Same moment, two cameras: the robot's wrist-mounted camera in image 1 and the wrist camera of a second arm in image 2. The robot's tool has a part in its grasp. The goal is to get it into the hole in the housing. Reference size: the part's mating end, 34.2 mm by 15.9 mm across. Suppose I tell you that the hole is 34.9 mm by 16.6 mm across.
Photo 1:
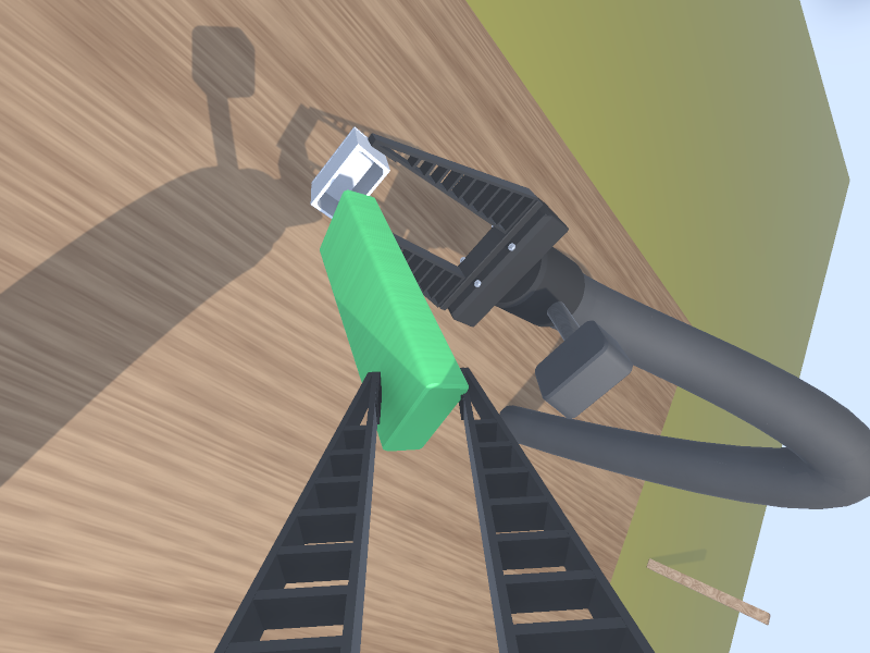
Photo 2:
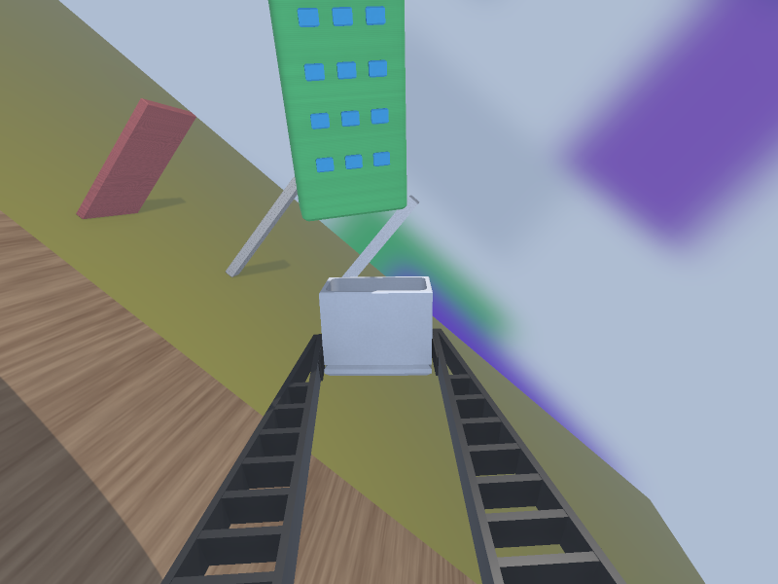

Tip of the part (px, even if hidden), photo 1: [346, 224]
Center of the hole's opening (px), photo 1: [350, 188]
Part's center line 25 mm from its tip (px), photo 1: [360, 258]
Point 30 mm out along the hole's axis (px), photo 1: [353, 213]
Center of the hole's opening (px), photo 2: [377, 283]
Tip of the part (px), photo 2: [352, 208]
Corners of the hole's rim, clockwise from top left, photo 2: [332, 278], [424, 277], [427, 290], [324, 291]
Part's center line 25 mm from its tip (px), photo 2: [346, 128]
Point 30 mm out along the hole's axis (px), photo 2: [374, 197]
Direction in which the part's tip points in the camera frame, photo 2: [0.04, 0.86, 0.52]
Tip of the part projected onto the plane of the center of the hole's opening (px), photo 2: [356, 285]
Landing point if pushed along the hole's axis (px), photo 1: [344, 201]

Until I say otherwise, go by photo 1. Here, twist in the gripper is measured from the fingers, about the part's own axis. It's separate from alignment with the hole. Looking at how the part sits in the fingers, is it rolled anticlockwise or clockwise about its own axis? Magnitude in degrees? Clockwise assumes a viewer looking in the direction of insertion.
30° clockwise

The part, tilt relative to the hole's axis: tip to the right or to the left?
Left

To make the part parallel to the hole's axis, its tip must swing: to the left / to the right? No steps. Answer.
Right

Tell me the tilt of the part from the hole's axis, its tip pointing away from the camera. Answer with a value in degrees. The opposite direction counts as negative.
-10

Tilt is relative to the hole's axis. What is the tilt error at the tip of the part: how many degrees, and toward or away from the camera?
10° toward the camera

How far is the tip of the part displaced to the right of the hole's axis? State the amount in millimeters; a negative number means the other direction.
-3.6

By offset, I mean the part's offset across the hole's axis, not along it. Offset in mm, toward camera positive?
-6.6 mm

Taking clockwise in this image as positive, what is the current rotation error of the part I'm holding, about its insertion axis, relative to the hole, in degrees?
-17°

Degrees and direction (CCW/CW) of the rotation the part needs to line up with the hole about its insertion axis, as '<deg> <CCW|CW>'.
17 CW

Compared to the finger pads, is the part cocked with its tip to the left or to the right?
Left
